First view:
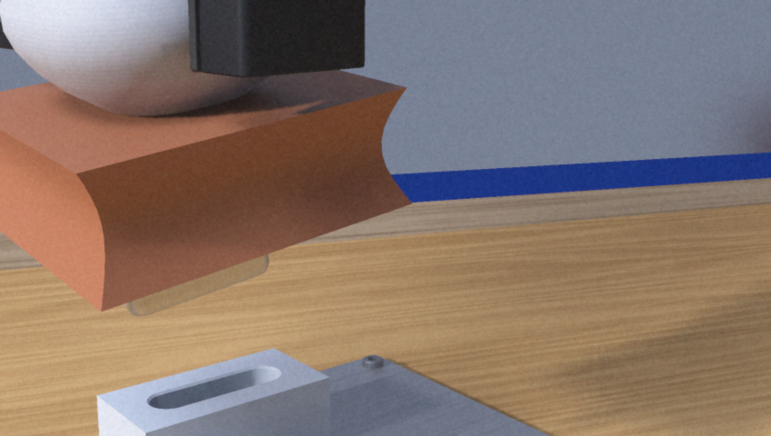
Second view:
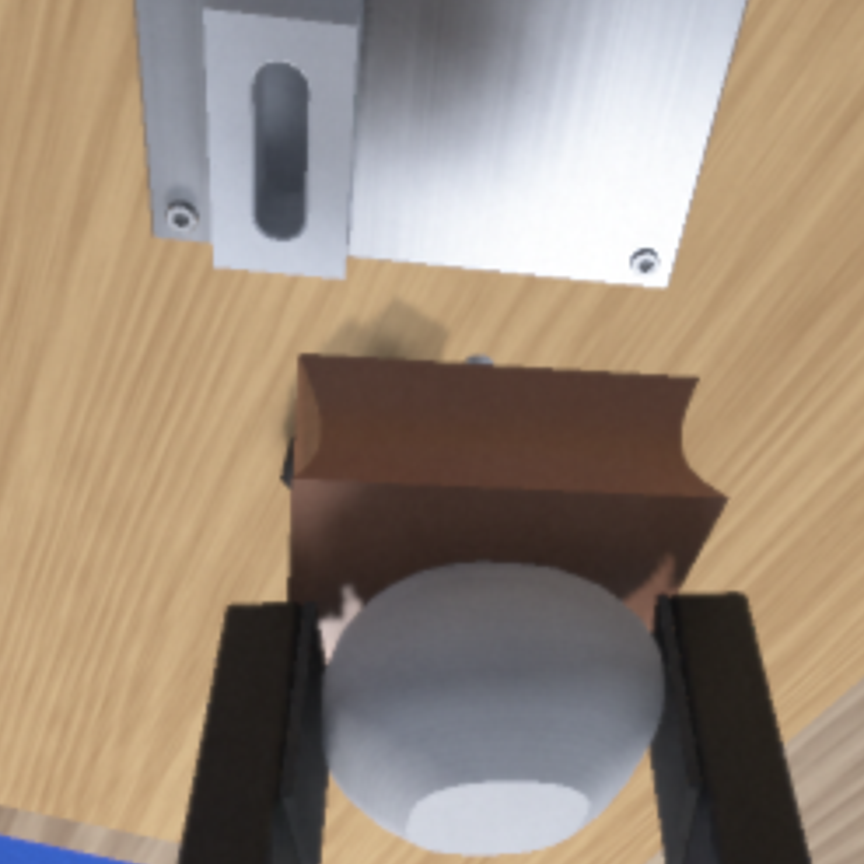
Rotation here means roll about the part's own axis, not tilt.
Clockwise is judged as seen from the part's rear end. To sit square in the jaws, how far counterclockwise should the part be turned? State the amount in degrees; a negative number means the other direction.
10
